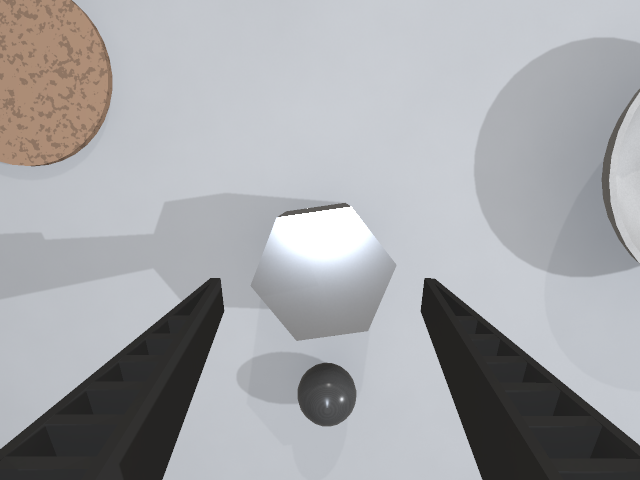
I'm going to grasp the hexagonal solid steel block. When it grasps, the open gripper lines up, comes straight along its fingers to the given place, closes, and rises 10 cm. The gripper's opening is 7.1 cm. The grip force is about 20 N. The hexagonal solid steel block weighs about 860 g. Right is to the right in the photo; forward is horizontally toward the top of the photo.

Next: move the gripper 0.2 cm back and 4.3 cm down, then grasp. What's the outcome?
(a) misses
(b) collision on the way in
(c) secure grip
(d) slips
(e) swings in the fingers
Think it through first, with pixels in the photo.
Open fingertips: (246, 273) and (398, 273)
Their height above the table: 2.7 cm
Way in: clear.
The fingers overlap it by 1.7 cm from their tips.
Width at the pads: 6.2 cm
Once gripped, the pads press on it about 10° from head-on.
Weight: about 860 g
Center of mass: (323, 265)
The pads can hold that.
Answer: c
